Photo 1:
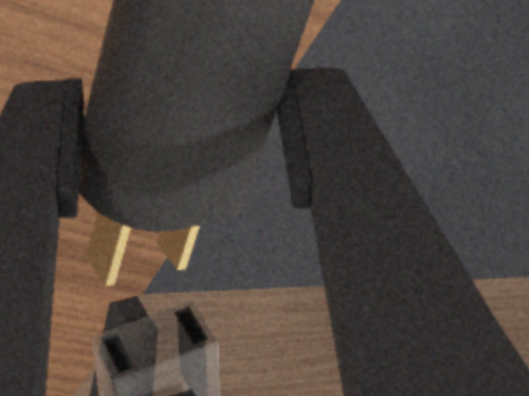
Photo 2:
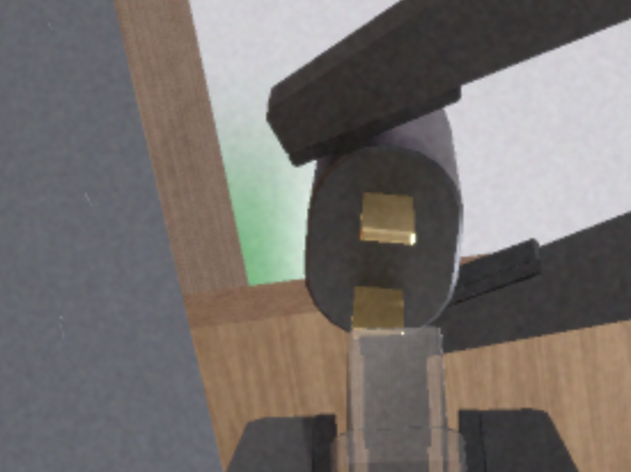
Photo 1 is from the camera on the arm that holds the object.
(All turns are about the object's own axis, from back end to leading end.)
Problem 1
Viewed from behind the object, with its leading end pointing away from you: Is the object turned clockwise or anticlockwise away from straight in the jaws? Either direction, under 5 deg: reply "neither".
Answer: Anticlockwise
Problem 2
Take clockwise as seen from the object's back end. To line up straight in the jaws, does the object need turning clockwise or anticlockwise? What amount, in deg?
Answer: 31 deg clockwise
